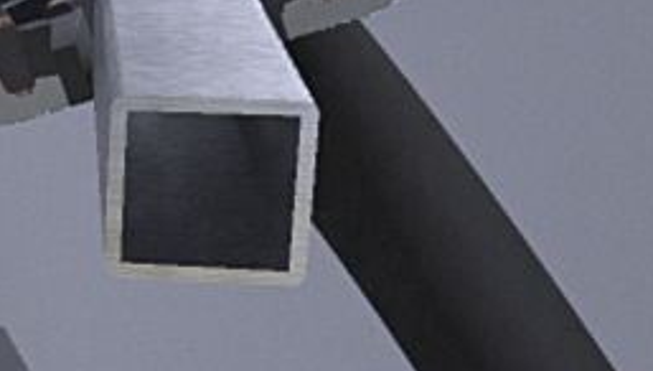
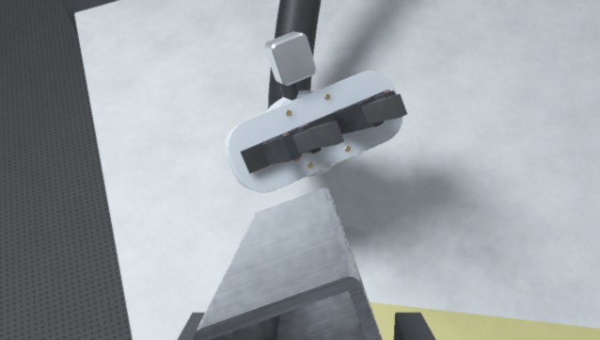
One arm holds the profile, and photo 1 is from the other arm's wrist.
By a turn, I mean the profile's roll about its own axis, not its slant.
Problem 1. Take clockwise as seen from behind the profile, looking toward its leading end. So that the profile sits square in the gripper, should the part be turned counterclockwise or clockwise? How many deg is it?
clockwise, 20°

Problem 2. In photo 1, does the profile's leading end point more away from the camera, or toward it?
toward

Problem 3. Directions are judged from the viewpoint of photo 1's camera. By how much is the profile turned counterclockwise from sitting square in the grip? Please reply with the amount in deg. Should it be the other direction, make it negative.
-20

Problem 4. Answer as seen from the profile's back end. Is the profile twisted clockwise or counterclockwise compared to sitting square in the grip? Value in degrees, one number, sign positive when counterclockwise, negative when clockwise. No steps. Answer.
+20

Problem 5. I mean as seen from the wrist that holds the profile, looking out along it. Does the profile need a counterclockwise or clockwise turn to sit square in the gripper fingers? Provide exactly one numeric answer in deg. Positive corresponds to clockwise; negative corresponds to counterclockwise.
+20
